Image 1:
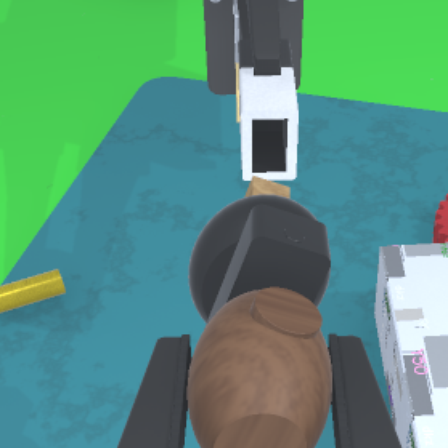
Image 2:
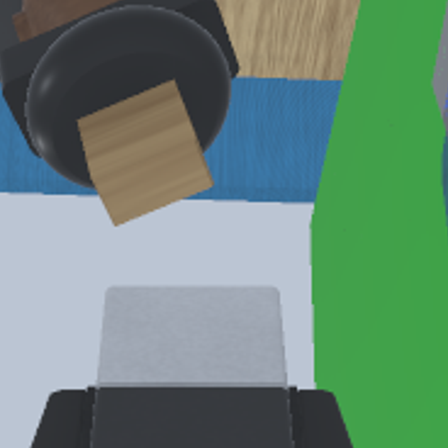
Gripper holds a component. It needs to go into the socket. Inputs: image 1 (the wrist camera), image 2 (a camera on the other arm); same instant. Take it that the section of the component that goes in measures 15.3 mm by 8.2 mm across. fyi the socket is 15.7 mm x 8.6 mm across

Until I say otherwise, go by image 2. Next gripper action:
Swing the component's back end 11 degrees right, pivoting on its tip. Turn it 20 degrees counterclockwise, as seen from its back end. Shift the component 5.4 mm right and 3.6 mm farther from the camera. Then slide it straight in.
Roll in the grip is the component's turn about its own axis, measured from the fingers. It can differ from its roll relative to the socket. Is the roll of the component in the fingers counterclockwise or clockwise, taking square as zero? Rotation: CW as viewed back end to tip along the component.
clockwise
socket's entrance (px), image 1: (269, 146)
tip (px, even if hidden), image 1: (259, 209)
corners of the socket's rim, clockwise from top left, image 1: (251, 119), (287, 118), (286, 171), (252, 172)
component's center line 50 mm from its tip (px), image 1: (259, 354)
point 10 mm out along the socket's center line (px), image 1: (271, 171)
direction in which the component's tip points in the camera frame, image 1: [-0.02, -0.63, 0.77]
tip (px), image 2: (154, 184)
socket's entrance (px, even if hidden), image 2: (192, 333)
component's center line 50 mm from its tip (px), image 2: (106, 28)
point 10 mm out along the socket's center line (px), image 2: (192, 287)
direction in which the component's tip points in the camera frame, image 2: [0.18, 0.67, -0.72]
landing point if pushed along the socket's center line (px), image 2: (148, 307)
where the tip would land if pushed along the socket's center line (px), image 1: (254, 128)
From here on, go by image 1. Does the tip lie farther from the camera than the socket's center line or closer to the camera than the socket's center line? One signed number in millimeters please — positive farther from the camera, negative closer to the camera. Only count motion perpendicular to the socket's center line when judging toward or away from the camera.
-5.5
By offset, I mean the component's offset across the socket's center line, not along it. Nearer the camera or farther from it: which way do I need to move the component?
Farther from it.
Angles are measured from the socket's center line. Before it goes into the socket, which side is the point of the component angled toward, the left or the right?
It's angled toward the right.
